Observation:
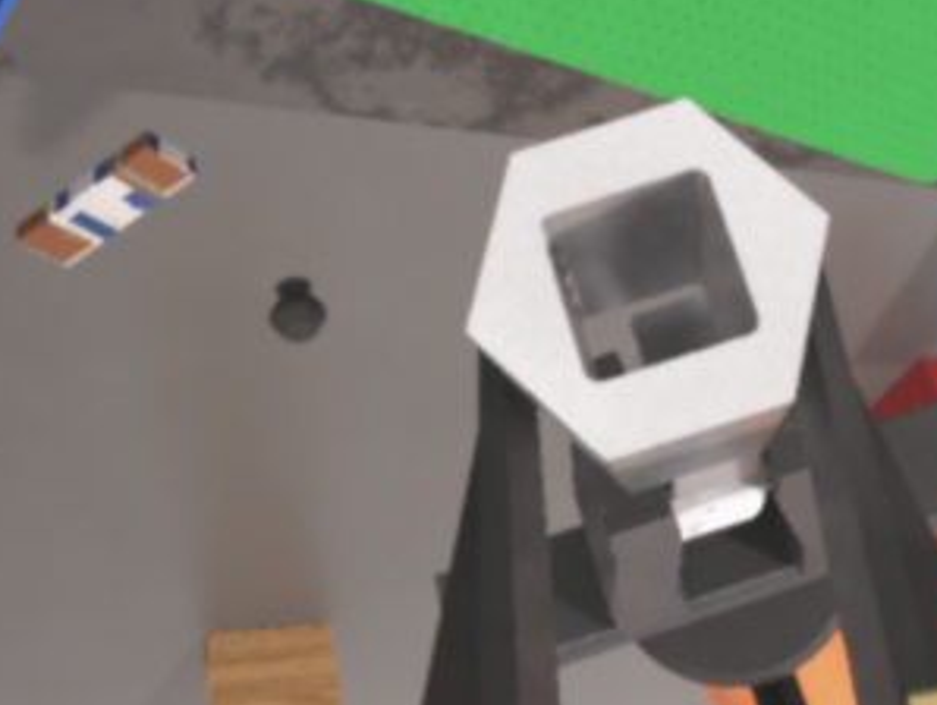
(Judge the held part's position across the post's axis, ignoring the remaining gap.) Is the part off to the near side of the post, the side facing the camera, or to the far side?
near

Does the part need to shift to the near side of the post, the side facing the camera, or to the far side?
far

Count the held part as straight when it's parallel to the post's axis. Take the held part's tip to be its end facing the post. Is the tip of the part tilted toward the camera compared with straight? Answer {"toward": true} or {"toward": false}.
{"toward": false}

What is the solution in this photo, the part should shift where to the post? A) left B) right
B

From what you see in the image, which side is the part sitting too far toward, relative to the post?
The left
